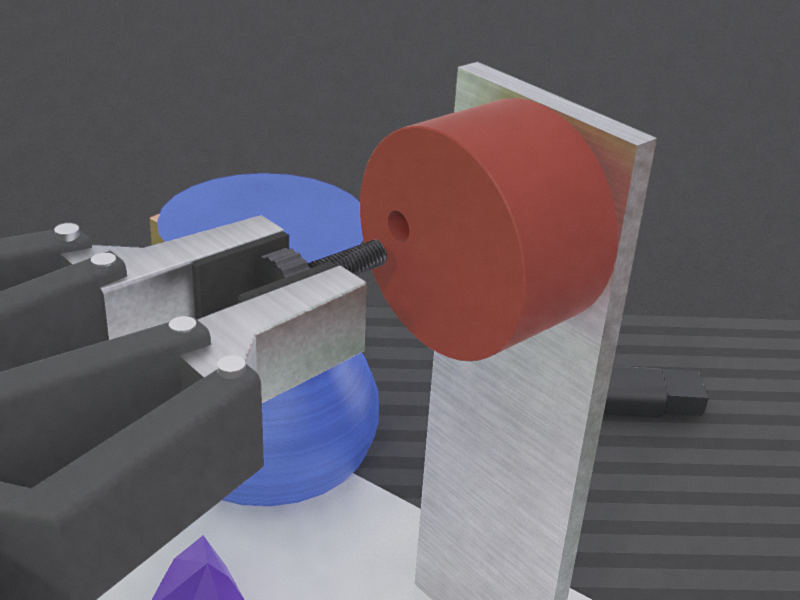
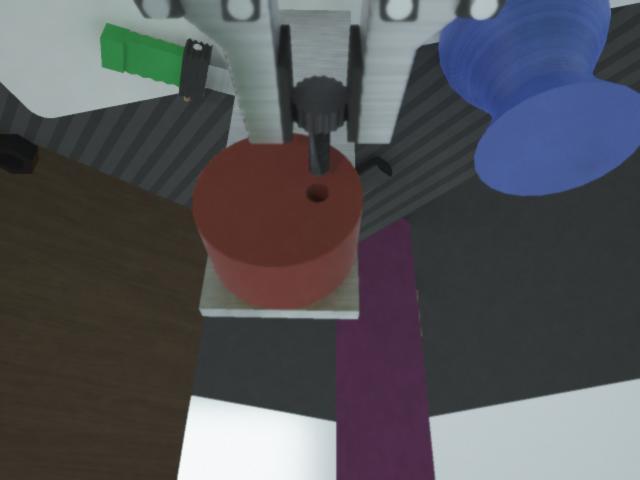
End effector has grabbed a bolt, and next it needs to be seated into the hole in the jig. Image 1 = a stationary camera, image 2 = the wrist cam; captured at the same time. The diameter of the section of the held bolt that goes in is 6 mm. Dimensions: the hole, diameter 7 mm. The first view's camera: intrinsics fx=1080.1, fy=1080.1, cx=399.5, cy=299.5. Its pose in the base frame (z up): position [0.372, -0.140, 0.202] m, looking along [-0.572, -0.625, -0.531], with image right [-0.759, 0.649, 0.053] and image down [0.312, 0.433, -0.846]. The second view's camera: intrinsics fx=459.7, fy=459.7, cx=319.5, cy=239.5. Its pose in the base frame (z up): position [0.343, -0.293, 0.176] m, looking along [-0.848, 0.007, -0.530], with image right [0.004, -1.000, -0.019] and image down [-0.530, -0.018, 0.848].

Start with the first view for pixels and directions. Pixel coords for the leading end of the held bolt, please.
(378, 252)
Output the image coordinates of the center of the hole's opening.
(398, 226)
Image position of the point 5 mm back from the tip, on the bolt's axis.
(360, 258)
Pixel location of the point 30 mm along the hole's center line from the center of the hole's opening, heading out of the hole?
(283, 267)
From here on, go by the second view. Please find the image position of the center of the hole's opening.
(317, 192)
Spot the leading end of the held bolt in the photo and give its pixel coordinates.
(318, 169)
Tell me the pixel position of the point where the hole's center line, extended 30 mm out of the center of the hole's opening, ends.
(317, 115)
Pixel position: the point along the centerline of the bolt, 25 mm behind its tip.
(320, 102)
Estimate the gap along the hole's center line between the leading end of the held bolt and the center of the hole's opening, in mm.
4.9 mm
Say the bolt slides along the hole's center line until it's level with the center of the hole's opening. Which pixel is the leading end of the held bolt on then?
(318, 180)
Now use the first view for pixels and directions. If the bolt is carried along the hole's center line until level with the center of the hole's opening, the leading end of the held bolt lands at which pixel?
(396, 245)
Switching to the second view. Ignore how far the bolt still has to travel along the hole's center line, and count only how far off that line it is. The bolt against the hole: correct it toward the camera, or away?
toward the camera
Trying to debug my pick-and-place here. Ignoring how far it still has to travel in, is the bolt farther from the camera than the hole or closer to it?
Farther
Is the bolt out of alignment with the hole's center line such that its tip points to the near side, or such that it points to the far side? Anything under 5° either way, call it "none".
none
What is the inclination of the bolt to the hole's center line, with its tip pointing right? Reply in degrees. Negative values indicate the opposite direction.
-1
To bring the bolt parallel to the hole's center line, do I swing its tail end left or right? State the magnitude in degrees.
left, 1°
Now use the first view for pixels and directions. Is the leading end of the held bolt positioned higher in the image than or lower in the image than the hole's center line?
lower
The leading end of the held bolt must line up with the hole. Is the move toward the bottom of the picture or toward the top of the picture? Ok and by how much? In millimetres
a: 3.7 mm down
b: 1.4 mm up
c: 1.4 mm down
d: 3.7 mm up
d
